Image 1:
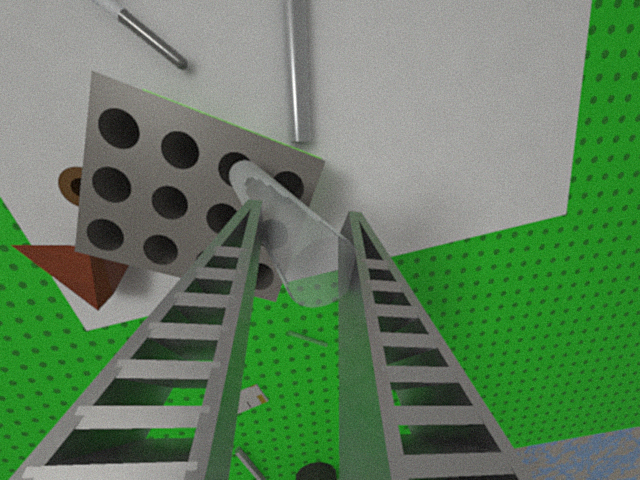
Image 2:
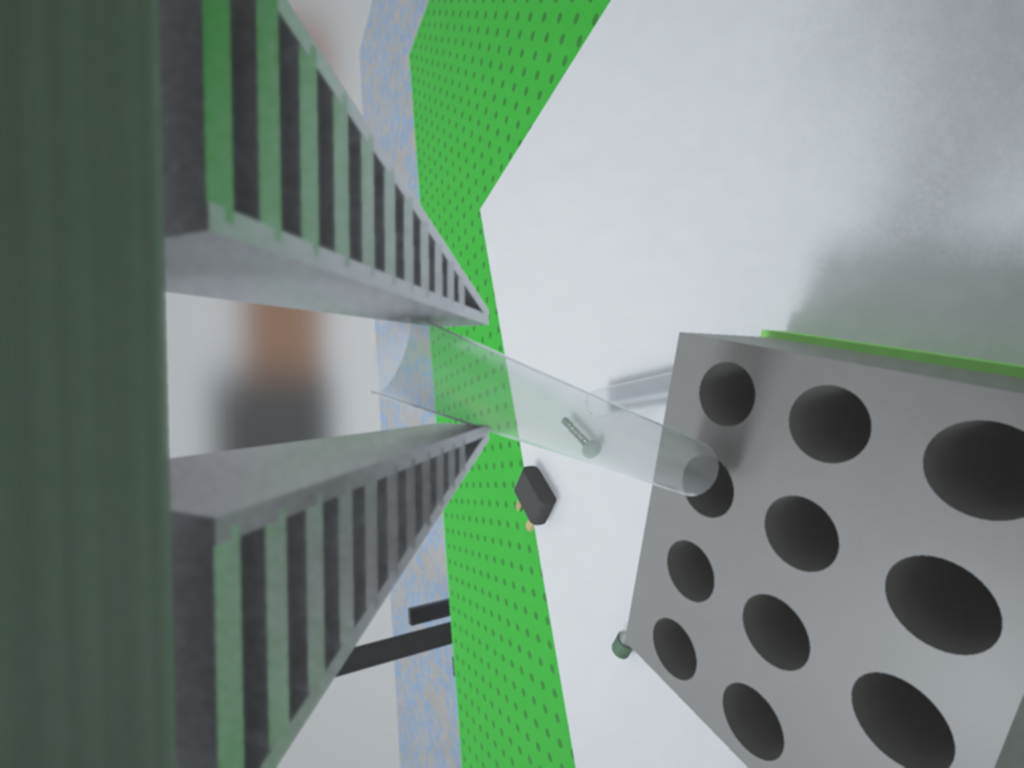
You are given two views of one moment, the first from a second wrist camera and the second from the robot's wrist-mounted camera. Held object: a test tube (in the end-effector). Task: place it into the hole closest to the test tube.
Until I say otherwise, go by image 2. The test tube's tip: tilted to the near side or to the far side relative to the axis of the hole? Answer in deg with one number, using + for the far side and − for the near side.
11
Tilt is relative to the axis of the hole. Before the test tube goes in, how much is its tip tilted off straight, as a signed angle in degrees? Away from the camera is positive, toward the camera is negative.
+11°
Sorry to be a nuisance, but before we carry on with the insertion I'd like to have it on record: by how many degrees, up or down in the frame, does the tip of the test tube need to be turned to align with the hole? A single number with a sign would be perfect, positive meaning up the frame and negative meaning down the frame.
+17°
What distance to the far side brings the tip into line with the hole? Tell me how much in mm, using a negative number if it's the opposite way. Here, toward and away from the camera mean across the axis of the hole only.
4.7
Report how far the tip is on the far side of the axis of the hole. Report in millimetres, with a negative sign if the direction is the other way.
-4.7
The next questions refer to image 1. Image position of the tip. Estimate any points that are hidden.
(245, 176)
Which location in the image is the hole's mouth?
(236, 170)
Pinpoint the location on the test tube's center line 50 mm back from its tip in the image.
(263, 198)
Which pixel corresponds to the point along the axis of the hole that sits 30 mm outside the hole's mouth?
(224, 172)
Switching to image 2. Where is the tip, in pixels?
(693, 468)
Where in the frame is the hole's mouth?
(706, 486)
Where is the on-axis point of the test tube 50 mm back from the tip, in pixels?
(596, 431)
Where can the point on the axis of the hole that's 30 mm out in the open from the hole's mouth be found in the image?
(646, 496)
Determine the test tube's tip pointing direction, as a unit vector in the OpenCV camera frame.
[0.78, 0.31, 0.54]
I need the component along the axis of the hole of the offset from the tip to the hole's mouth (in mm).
9.8 mm
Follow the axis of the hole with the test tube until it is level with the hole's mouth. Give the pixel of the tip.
(712, 466)
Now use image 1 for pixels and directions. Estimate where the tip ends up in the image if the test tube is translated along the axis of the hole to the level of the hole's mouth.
(248, 175)
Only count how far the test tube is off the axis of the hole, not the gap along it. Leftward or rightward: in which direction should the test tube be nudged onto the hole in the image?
Leftward
